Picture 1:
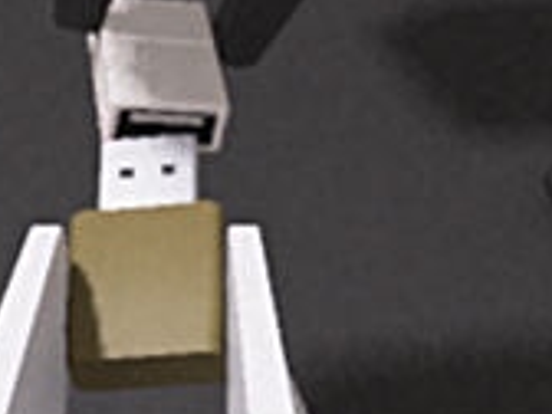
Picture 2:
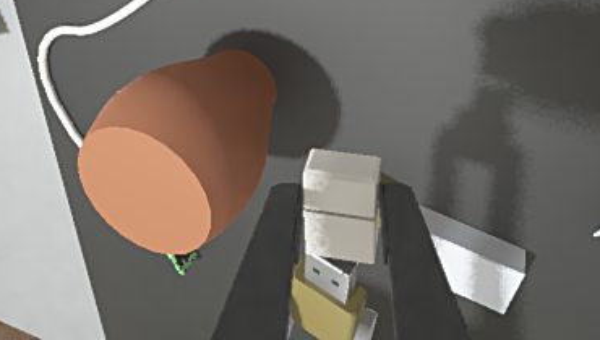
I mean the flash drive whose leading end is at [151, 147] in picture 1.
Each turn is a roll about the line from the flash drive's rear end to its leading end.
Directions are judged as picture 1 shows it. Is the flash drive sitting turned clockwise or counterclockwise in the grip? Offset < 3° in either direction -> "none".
Counterclockwise
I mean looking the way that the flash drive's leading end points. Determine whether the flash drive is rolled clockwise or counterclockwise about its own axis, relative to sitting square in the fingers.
Counterclockwise
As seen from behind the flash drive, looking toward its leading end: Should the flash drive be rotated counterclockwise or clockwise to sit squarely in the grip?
Clockwise
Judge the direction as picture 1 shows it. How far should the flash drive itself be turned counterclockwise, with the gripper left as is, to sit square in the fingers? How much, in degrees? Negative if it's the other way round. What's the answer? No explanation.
-8.2
